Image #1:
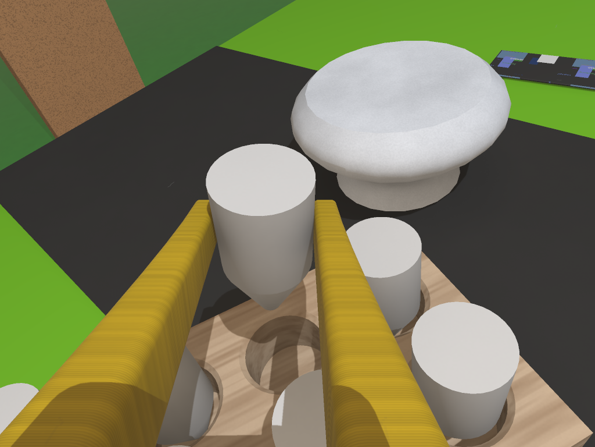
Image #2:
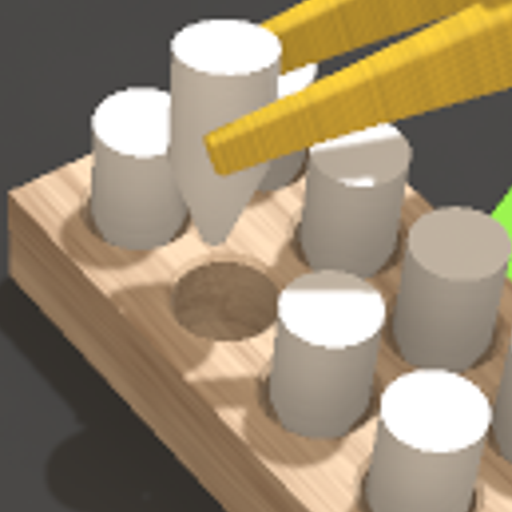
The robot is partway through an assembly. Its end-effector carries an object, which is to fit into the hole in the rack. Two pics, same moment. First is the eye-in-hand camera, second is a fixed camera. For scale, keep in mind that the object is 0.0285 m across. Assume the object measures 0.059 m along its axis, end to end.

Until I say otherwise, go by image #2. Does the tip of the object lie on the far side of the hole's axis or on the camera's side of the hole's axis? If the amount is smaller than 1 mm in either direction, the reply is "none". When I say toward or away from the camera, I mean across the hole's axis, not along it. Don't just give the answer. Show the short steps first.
Image #2: lower end at [213, 238], hole at [226, 296]
Image #1: lower end at [270, 301], hole at [284, 348]
Let g be the gap along the axis, d the offset away from image #2's camera, and s the offset to the right in image #2
s ≈ -5.1 mm
In image #2 it looks 15.6 mm out along the axis: 0.71 g + 0.7 d = 15.6
In image #1 it looks 16.7 mm out along the axis: 0.52 g - 0.5 d - 0.69 s = 16.7
Solving: g = 23.7 mm, d = -1.7 mm
Answer: Camera's side
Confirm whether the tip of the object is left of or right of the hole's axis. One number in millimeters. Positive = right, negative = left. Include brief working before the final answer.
Lower end at [213, 238], hole at [226, 296]
Gap along the axis ≈ 23.7 mm
Pushed straight in, it lands at [208, 299]
Its miss has a component of 17.5 px left
Scale that way ≈ 3.45 px/mm
Offset = 17.5 / 3.45 = 5.1 mm
Answer: -5.1
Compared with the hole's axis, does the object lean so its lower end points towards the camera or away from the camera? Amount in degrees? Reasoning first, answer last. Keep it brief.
If it were straight, the object would be seen about 47° from end-on
It's seen about 57° from end-on
Its rear end leans 57 - 47 = 10° away from the camera, so its lower end points towards the camera
Answer: 10° towards
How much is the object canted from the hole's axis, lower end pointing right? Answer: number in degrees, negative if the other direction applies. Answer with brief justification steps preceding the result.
Lower end at [213, 238]
50 mm back along its center line: [224, 76]
If it were straight, that would be at [225, 97]
The difference has a component of 2.8 px left
At about 3.78 px/mm, that's 2.8 / 3.78 = 0.7 mm
Its rear end leans asin(0.7 / 50) = 1° that way, so its lower end points right
Answer: +1
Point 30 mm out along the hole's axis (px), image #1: [266, 304]
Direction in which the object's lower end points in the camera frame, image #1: [0.00, 0.68, 0.73]
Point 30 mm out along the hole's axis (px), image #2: [233, 218]
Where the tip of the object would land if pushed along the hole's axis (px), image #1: [283, 336]
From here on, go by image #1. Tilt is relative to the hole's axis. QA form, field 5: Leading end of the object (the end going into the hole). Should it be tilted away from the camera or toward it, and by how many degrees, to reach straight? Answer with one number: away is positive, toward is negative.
-5°
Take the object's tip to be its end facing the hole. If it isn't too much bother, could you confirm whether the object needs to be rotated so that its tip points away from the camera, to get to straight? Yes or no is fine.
No
